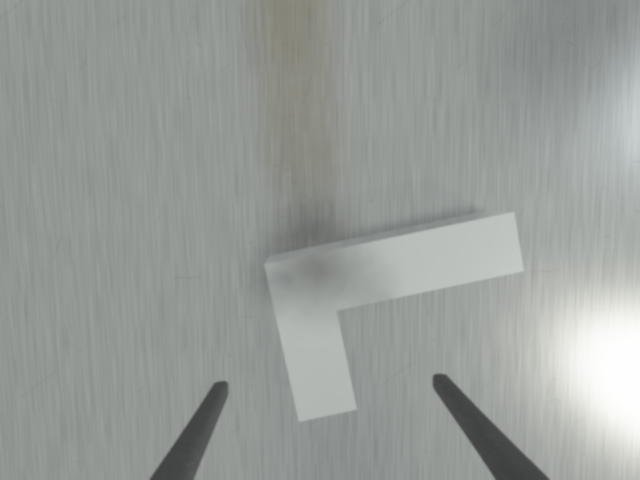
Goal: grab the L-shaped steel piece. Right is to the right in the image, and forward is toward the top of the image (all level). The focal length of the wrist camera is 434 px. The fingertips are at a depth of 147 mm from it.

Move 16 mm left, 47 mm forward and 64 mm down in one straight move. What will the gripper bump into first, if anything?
The L-shaped steel piece

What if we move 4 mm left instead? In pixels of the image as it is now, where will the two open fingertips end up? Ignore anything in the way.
(216, 388) and (420, 381)

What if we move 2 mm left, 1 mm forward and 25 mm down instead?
(234, 358) and (409, 352)

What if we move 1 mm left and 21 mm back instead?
(226, 446) and (428, 439)
